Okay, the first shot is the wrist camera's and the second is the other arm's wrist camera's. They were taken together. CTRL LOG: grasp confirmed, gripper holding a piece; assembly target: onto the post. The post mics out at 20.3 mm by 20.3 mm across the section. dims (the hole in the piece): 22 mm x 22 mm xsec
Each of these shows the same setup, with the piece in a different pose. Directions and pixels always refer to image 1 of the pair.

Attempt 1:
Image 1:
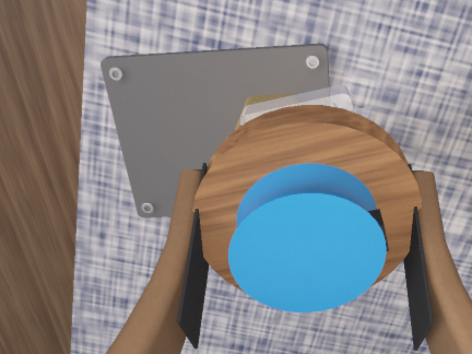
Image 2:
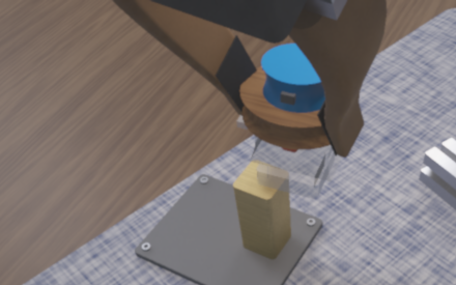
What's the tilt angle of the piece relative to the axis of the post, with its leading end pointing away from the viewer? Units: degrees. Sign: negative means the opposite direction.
2
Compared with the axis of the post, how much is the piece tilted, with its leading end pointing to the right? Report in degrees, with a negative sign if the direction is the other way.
-1
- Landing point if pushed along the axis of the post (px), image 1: (306, 141)
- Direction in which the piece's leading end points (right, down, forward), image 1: [-0.01, -0.41, 0.91]
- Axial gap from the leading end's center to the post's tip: 1.5 mm

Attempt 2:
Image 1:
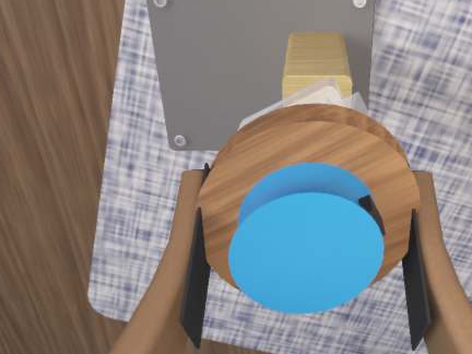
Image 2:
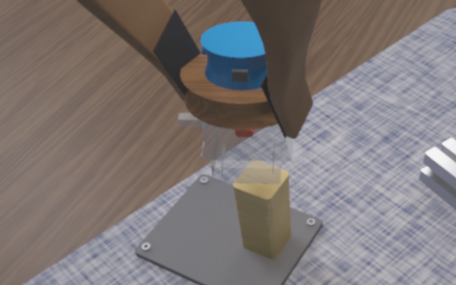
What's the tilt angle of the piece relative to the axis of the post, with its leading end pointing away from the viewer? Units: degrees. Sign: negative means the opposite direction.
5
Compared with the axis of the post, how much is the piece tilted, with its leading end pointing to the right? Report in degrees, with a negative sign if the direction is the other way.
0
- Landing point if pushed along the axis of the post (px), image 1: (309, 122)
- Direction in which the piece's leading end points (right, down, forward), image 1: [0.01, -0.41, 0.91]
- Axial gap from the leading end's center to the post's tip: 13.2 mm

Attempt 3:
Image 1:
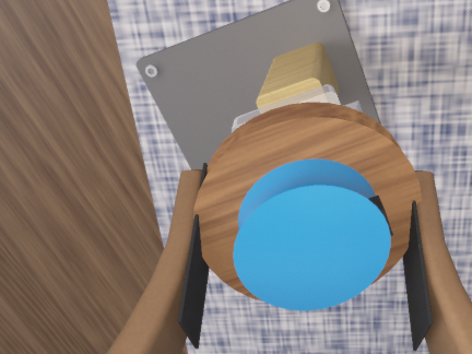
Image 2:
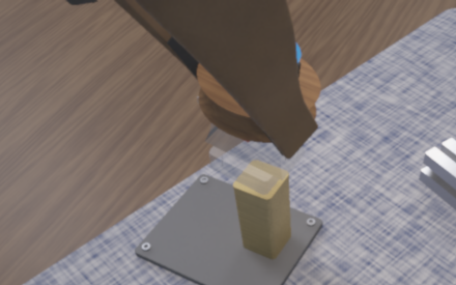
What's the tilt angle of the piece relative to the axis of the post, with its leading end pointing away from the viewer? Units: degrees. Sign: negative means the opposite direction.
5
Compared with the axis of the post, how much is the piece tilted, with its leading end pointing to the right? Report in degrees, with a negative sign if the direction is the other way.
-5
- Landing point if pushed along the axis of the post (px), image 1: (302, 128)
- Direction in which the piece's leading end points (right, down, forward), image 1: [-0.06, -0.37, 0.93]
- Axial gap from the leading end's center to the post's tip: 13.4 mm

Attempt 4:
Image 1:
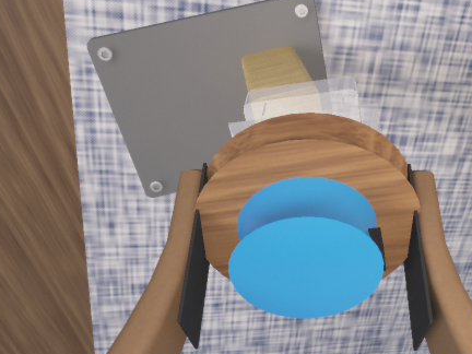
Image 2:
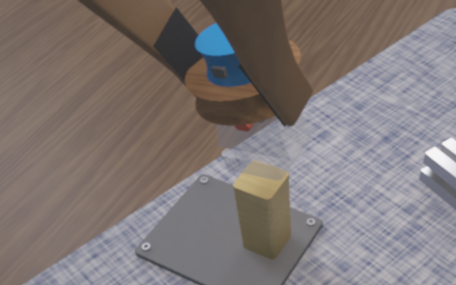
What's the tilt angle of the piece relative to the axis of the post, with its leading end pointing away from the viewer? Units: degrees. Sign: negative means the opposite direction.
0
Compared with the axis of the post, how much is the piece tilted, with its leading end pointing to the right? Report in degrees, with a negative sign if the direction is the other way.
12
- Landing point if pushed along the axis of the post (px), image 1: (299, 111)
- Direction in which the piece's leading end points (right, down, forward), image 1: [0.01, -0.53, 0.85]
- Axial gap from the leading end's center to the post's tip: 13.7 mm

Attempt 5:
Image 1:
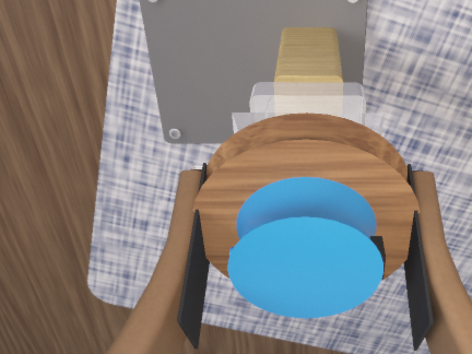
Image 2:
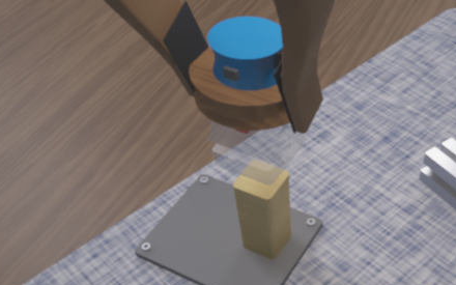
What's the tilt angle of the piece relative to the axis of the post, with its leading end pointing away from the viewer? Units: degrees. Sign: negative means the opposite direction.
0
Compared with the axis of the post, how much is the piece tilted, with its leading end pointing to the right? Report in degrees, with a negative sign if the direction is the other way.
0
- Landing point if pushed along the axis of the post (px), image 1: (308, 107)
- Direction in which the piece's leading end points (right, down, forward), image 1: [0.01, -0.53, 0.85]
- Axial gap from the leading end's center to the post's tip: 14.2 mm

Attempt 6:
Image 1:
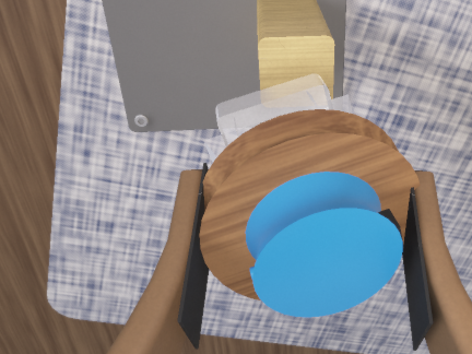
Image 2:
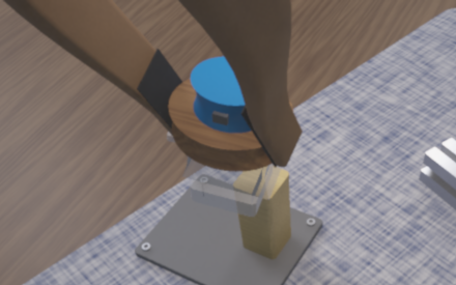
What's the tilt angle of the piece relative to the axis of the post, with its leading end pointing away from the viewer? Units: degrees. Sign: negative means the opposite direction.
0
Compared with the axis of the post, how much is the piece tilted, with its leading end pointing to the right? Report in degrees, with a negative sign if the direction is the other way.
-7
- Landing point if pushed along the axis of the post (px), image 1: (280, 122)
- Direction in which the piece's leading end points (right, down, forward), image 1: [-0.21, -0.49, 0.84]
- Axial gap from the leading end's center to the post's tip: 6.7 mm
